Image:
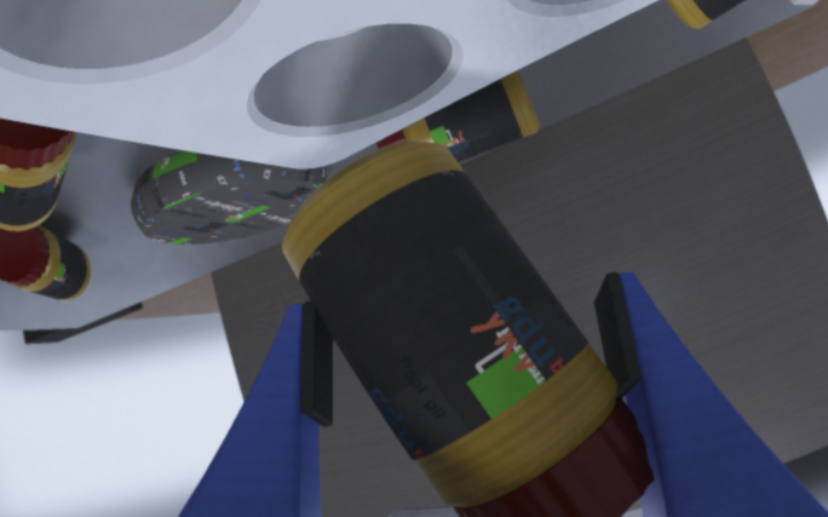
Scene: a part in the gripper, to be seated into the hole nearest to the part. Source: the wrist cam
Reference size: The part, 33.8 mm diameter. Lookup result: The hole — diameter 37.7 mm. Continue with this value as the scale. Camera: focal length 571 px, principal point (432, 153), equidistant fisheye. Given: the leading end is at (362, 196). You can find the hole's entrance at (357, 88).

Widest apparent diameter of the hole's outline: 206 px
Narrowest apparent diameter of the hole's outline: 90 px
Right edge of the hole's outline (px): (454, 61)
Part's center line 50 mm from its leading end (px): (528, 441)
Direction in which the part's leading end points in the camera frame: [-0.55, -0.76, 0.34]
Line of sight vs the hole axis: 64.5 degrees
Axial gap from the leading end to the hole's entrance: 19.4 mm
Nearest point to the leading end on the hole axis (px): (385, 186)
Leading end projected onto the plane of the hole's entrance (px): (335, 98)
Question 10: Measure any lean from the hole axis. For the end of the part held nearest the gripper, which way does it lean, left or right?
right
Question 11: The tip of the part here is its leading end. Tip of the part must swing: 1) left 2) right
2
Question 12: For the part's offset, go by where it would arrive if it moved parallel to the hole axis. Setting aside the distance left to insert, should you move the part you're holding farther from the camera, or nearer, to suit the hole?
Nearer
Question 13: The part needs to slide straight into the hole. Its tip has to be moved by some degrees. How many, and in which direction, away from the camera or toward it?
5.8 degrees, toward the camera.
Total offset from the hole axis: 4.8 mm
